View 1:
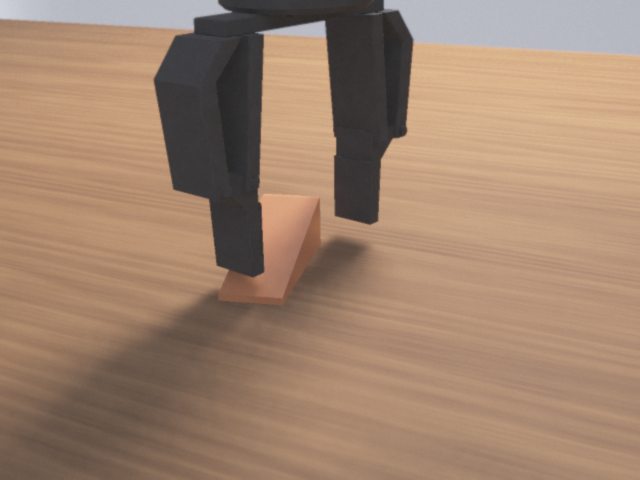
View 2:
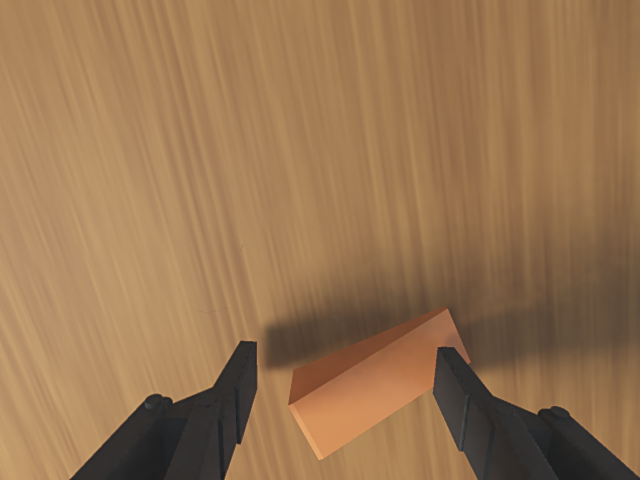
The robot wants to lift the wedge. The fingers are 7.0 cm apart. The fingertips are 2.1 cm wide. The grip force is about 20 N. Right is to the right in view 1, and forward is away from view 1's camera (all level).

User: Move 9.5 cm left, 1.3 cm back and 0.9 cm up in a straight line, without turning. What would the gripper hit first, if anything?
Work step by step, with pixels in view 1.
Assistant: Path of the gripper's tip: (302, 242) to (73, 236)
Height above the table: 0.9 cm to 1.8 cm
After 1.9 cm, a finger hits the wedge at (319, 221).
Answer: The wedge
